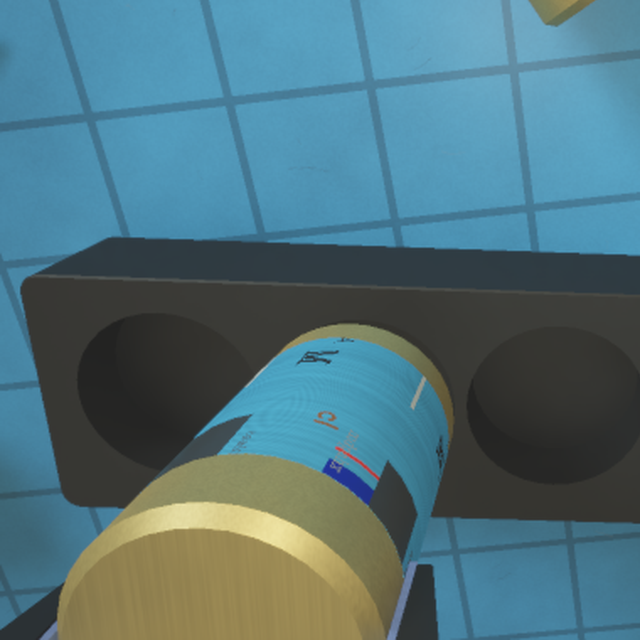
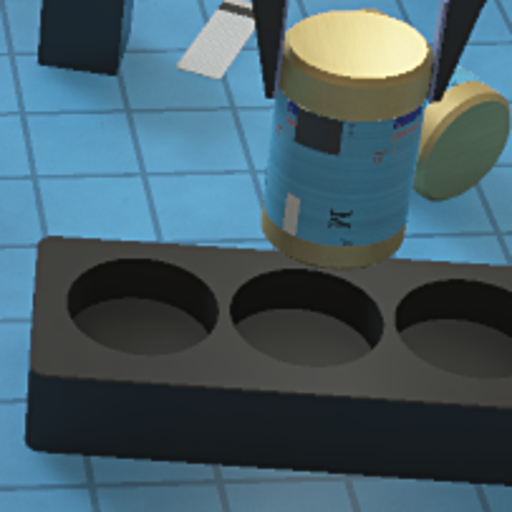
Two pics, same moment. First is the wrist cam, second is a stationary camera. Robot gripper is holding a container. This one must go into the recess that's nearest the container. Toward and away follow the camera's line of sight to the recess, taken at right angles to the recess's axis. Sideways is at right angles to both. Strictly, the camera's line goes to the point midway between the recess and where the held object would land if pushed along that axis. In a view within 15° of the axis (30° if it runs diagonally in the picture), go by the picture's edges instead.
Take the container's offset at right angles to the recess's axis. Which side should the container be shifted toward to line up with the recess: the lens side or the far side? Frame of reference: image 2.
the lens side

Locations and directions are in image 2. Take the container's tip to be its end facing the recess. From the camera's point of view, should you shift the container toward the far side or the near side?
The near side

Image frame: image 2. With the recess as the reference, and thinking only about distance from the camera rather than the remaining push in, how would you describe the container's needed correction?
Closer to the camera

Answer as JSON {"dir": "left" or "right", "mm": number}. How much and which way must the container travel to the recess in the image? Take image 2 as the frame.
{"dir": "left", "mm": 2.8}

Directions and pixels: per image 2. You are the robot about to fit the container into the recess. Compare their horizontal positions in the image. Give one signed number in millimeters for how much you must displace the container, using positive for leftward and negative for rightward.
+2.8 mm

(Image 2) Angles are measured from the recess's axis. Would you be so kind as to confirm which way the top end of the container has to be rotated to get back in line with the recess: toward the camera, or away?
Toward

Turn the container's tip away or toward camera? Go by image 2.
away

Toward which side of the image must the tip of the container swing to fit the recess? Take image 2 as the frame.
Left

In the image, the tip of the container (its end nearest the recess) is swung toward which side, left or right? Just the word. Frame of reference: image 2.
right
